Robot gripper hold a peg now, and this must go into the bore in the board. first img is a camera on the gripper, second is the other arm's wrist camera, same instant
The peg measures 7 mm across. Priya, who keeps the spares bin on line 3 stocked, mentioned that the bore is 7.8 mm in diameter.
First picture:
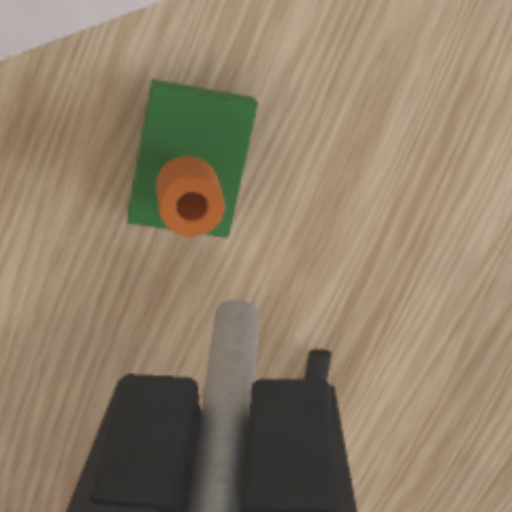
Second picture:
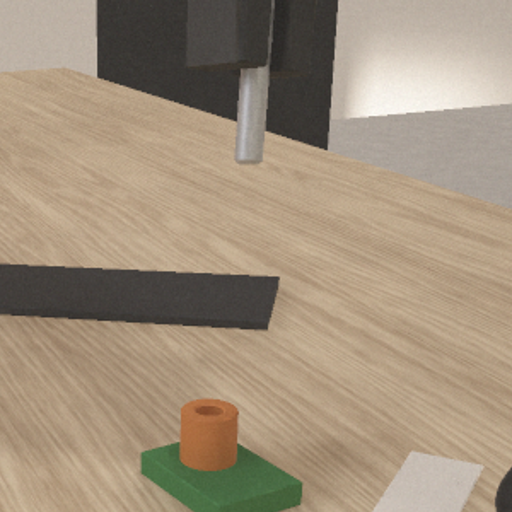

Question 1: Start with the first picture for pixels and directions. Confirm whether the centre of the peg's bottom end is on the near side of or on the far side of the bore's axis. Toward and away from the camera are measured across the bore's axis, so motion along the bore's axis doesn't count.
Near side

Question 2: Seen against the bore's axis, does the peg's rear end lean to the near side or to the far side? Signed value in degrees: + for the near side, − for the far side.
-5.3

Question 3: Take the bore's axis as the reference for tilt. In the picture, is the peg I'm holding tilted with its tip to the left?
No

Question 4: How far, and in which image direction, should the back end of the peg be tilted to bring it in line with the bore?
13.1° to the right

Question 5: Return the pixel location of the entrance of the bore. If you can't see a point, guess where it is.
(192, 207)

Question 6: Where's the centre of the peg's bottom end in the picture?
(237, 312)

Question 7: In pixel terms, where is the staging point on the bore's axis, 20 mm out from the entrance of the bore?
(199, 242)

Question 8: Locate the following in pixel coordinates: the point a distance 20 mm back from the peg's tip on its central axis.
(228, 399)

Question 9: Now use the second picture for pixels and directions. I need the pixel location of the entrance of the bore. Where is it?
(209, 409)

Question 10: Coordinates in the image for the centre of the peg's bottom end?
(248, 164)

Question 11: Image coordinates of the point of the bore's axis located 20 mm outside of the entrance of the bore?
(211, 343)

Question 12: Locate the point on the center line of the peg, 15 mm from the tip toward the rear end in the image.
(252, 102)

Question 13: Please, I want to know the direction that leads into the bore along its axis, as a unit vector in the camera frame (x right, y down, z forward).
[0.04, 0.92, 0.39]

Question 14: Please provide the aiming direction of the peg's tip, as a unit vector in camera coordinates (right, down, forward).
[-0.04, 0.98, 0.17]

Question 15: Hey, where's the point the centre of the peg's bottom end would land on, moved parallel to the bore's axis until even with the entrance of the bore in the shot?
(236, 422)

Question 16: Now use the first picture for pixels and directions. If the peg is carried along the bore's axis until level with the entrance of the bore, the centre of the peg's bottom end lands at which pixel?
(196, 164)

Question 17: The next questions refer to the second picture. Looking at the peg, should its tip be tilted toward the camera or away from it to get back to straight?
away

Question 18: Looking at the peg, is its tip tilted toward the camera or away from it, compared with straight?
toward
